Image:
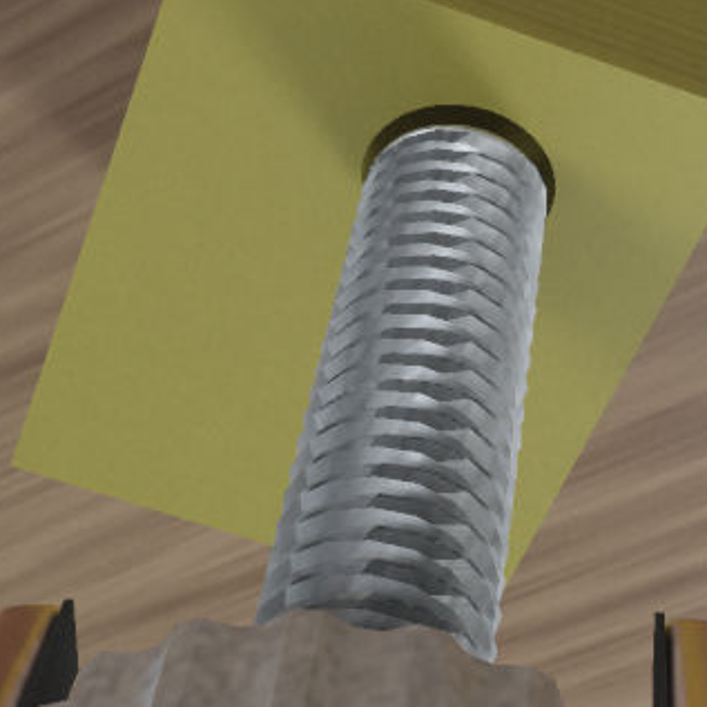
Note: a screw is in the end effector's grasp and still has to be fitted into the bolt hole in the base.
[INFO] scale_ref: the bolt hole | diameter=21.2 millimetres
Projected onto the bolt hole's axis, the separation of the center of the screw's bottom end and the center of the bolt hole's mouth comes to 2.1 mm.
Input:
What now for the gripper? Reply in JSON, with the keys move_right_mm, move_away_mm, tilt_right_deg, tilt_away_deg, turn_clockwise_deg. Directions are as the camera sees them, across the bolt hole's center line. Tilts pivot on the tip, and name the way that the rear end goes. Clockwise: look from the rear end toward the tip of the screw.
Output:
{"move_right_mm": 0.0, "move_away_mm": 0.4, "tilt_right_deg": 0, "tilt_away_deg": 0, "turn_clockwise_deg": 0}
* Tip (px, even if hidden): [456, 192]
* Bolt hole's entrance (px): [458, 183]
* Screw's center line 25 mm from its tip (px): [425, 363]
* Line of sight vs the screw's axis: 40 degrees
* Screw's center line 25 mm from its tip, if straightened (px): [424, 363]
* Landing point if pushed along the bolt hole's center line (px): [458, 180]
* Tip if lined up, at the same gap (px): [455, 195]
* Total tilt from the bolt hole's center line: 0 degrees
